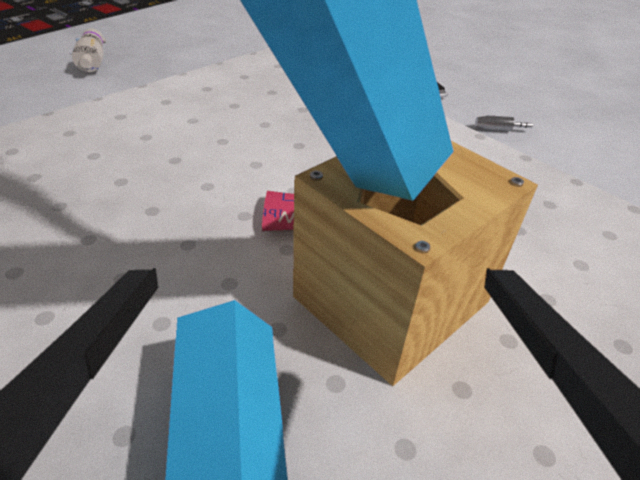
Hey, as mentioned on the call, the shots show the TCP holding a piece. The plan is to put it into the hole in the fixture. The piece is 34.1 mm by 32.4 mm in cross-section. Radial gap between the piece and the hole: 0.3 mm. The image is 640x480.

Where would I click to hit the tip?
[399, 156]
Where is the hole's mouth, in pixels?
[407, 189]
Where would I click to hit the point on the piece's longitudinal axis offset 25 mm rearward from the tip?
[380, 111]
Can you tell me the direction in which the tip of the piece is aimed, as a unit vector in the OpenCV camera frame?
[0.36, 0.39, 0.85]
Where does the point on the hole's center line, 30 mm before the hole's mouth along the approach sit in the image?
[423, 108]
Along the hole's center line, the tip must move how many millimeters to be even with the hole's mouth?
9.4 mm
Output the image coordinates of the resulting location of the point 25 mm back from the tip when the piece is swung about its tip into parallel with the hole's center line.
[412, 86]
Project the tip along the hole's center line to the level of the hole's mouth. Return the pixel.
[395, 179]
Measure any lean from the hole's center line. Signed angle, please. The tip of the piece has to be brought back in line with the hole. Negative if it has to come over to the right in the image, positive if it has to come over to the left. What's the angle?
18°
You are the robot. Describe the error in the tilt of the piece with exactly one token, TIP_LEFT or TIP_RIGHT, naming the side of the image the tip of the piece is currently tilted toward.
TIP_RIGHT
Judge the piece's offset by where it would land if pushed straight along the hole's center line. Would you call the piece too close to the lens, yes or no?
No
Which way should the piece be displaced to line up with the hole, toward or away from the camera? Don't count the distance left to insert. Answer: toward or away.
toward
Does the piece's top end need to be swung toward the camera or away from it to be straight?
The top end needs to be swung away from the camera.
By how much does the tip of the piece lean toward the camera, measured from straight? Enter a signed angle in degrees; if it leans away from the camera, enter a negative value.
-28°
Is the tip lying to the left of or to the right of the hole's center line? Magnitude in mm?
4.6 mm left
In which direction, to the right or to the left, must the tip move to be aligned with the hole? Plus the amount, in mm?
4.6 mm right
